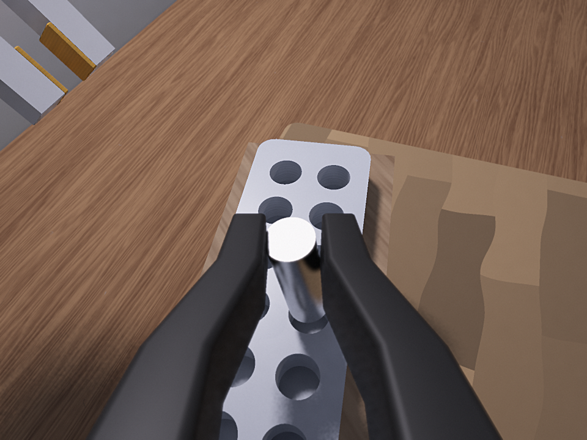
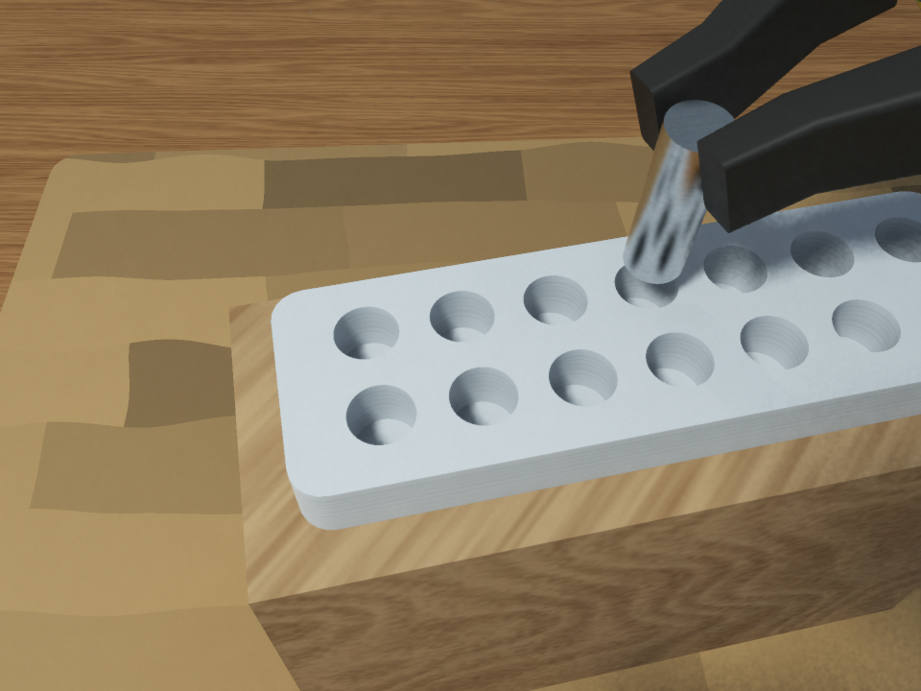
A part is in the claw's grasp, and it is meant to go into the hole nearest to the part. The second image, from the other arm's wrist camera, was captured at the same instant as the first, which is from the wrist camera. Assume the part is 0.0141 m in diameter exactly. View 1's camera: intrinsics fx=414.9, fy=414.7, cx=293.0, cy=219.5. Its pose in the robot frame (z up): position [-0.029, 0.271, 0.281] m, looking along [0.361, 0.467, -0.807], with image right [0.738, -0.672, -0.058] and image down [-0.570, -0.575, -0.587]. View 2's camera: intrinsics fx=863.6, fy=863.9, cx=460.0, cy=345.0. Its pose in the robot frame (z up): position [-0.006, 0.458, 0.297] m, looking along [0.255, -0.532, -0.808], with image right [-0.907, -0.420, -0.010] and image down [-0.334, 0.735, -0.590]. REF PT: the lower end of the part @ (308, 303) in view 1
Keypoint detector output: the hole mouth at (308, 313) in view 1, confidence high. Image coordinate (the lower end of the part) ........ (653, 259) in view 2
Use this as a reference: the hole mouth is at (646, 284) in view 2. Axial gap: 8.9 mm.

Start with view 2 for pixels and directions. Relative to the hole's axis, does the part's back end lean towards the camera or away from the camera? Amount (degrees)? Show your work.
If it were straight, the part would be seen about 43° from end-on
It's seen about 39° from end-on
Its back end leans 43 - 39 = 4° towards the camera, so its tip points away from the camera
Final answer: Towards, 4°
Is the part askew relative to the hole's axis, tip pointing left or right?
Left
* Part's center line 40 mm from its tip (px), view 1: (290, 242)
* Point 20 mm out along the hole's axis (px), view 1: (307, 289)
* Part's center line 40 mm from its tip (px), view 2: (698, 132)
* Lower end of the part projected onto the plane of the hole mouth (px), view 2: (646, 284)
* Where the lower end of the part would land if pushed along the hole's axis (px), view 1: (309, 313)
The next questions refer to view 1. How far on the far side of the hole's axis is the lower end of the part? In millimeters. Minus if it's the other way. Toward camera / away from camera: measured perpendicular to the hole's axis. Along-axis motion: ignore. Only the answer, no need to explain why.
-0.1
